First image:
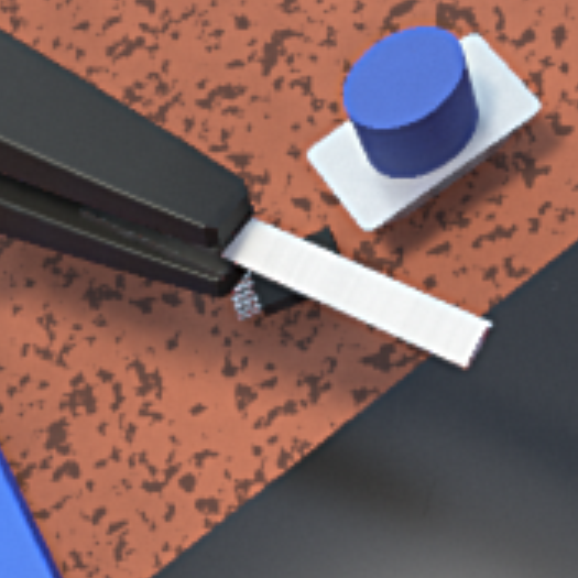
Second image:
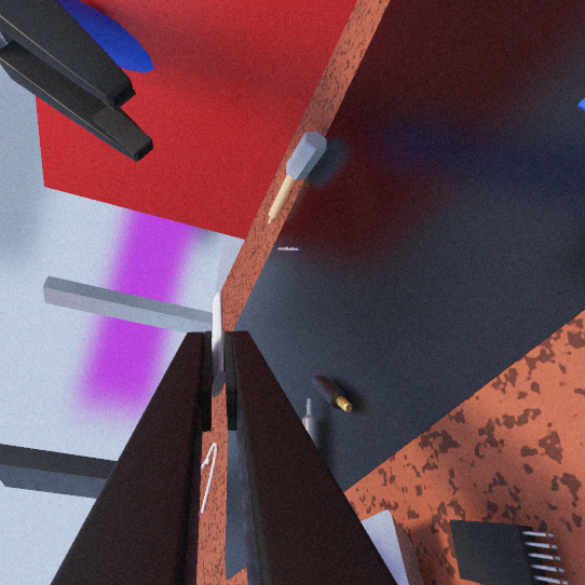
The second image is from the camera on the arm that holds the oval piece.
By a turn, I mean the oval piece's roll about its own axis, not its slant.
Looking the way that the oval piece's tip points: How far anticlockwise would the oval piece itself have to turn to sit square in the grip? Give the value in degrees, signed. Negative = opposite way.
17
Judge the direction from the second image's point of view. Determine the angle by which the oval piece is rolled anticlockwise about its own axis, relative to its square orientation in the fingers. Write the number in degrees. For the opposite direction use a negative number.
-17
